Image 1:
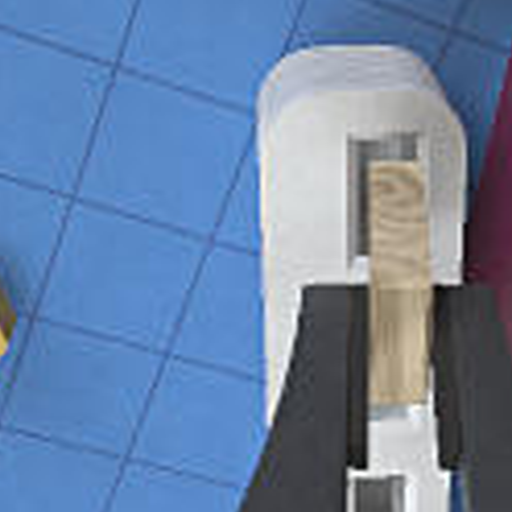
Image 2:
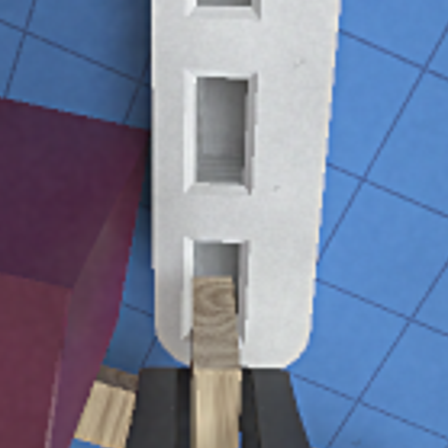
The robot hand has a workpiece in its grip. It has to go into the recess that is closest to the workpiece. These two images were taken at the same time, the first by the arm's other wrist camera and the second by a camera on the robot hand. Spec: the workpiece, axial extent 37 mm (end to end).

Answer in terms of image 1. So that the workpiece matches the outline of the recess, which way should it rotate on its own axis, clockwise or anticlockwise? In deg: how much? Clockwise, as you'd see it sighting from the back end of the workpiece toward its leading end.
0°
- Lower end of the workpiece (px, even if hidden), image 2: [211, 318]

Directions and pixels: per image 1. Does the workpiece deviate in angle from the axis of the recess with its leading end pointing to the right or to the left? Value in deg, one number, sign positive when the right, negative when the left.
7

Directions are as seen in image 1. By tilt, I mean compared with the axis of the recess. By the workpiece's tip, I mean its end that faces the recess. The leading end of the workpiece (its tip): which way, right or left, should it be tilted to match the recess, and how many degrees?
Left, 7°
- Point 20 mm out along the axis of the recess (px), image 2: [204, 340]
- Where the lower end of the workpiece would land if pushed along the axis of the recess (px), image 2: [214, 299]
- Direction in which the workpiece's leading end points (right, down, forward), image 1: [0.02, -0.47, 0.88]
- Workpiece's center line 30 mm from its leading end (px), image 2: [214, 399]
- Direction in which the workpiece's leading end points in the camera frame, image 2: [0.02, -0.47, 0.88]
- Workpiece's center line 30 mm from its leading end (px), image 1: [398, 317]
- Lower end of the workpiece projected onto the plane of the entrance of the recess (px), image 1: [387, 193]
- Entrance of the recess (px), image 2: [214, 291]
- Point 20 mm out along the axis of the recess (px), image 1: [405, 260]

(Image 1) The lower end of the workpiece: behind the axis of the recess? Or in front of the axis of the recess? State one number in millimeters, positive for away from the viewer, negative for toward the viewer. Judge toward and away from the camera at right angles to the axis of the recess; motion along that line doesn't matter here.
-1.8

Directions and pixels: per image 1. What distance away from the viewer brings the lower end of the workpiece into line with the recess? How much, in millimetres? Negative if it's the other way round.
1.8
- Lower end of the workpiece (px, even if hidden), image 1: [394, 213]

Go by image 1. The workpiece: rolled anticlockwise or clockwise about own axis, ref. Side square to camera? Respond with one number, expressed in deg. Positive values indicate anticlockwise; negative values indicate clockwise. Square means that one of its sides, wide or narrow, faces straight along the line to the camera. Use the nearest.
-4
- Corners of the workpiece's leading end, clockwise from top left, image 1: [375, 162], [416, 163], [412, 262], [373, 262]

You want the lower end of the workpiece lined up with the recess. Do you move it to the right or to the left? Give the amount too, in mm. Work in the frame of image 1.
Left, 0.5 mm
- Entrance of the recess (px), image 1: [387, 203]

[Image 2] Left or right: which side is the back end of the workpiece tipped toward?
Right

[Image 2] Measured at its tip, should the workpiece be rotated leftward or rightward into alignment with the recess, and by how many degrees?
Rightward, 6°
